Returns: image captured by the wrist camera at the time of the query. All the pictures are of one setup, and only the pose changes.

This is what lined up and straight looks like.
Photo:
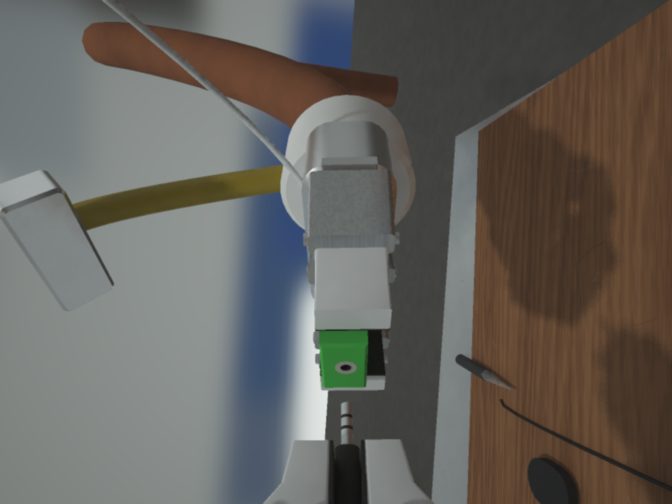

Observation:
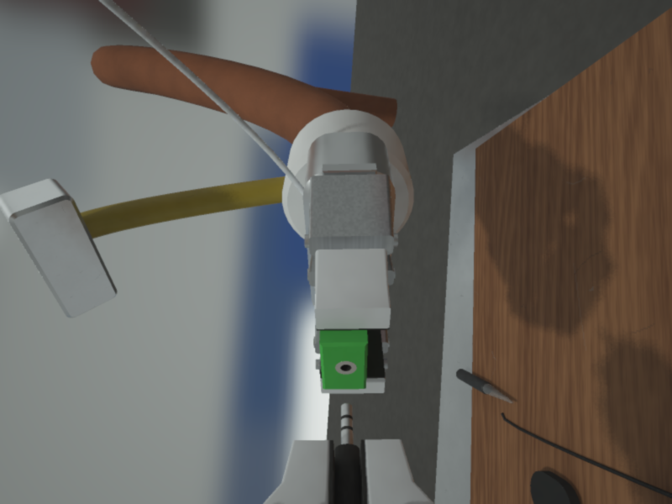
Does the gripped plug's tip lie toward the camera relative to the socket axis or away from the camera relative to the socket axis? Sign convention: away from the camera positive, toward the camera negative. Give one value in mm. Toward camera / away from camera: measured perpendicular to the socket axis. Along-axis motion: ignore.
0.0
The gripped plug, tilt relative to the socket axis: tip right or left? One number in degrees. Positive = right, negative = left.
0

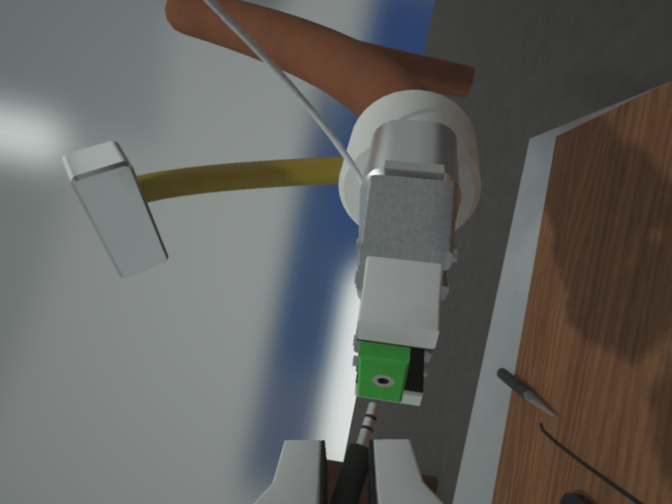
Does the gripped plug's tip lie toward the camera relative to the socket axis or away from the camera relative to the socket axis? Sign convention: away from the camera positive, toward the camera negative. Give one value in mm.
-1.4
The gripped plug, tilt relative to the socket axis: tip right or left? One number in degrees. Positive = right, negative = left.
10

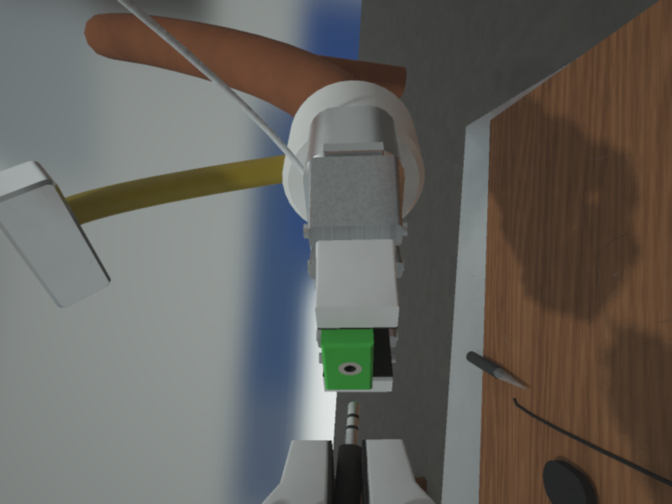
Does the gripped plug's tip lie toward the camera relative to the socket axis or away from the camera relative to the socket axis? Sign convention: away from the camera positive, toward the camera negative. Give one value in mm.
7.9
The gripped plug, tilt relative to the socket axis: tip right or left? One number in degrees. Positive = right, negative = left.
5

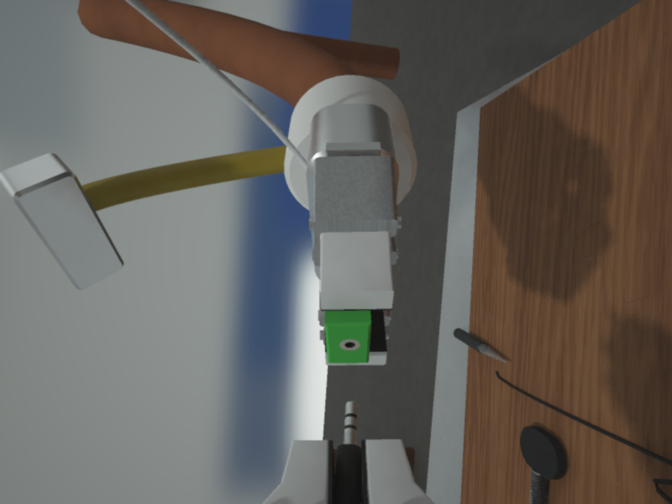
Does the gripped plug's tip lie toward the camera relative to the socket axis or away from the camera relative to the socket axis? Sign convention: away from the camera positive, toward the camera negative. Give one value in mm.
-3.4
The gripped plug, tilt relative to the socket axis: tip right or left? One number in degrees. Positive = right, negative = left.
4

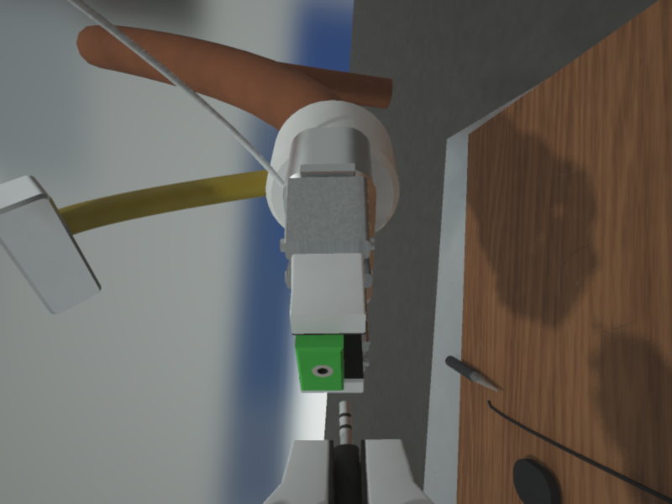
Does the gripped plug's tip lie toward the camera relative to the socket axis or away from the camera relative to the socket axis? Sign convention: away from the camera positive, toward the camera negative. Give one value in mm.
-4.0
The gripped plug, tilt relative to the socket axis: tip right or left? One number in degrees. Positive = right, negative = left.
-1

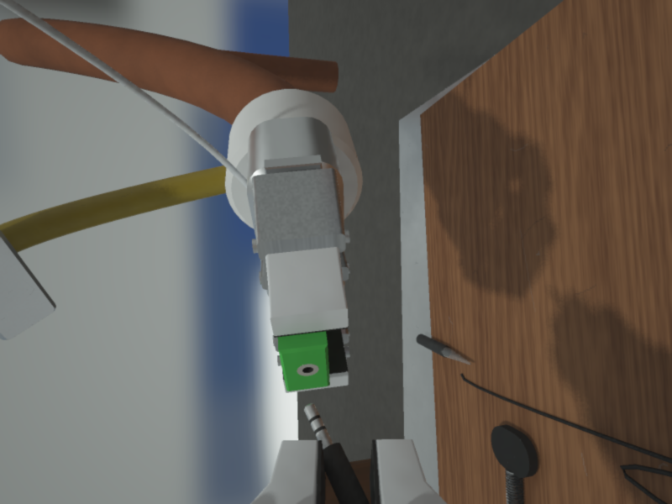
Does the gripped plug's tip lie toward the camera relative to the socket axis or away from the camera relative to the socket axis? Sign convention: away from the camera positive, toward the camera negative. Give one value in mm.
-2.9
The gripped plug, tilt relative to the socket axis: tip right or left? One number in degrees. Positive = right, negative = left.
-19

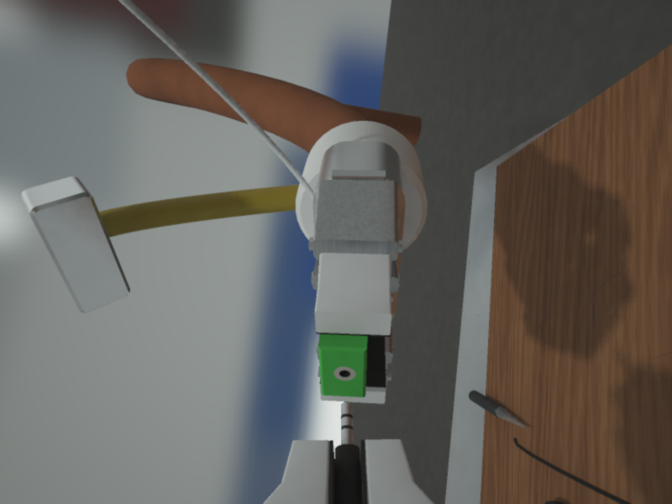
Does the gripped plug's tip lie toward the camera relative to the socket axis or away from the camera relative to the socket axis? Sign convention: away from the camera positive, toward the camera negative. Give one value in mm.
-0.2
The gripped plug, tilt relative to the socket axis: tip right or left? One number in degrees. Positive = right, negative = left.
-4
